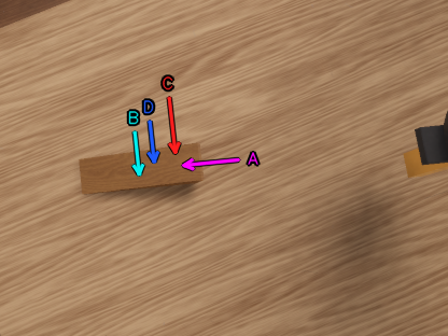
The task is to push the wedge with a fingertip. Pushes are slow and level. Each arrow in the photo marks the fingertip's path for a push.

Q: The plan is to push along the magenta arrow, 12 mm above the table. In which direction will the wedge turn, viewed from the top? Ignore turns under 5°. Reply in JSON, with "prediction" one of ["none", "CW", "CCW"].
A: {"prediction": "none"}
